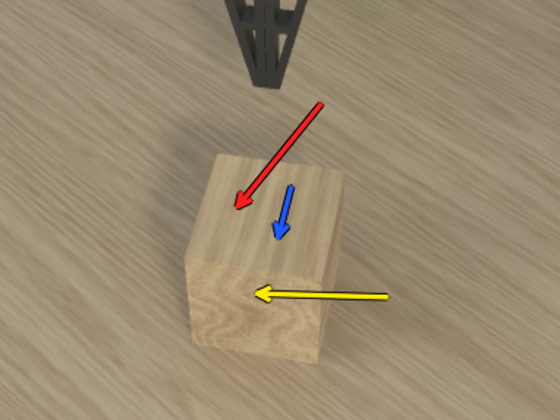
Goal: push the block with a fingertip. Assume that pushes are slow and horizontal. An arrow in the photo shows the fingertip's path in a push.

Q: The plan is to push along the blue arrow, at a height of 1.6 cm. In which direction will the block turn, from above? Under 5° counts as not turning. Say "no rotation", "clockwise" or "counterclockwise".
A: no rotation
